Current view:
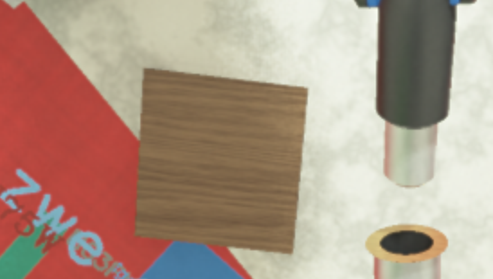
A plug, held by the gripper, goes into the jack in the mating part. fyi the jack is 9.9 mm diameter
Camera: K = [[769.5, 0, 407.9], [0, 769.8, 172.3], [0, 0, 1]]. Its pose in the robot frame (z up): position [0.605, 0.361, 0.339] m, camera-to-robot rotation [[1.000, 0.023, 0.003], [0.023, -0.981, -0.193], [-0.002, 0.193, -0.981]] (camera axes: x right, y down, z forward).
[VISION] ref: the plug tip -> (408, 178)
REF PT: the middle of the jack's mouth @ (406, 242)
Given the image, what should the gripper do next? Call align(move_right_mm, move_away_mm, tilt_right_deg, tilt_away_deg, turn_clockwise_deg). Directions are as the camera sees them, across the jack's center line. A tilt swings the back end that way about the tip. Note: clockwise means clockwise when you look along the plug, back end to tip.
align(-0.6, -3.3, -3, 10, 0)

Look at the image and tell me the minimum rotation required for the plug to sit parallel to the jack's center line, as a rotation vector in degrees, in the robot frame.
[-9, -1, 3]

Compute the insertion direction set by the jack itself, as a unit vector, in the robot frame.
[0.04, -0.98, -0.19]

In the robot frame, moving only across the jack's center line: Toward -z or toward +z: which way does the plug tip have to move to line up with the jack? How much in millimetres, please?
+z, 3.2 mm
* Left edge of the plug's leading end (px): (390, 177)
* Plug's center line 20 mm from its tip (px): (414, 77)
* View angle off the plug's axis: 58°
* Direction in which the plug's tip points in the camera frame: [-0.04, 0.85, 0.53]
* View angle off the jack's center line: 63°
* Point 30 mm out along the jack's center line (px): (403, 84)

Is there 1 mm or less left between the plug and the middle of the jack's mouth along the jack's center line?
No
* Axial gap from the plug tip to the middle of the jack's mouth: 11.4 mm
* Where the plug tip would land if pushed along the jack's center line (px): (409, 234)
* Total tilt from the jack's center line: 10°
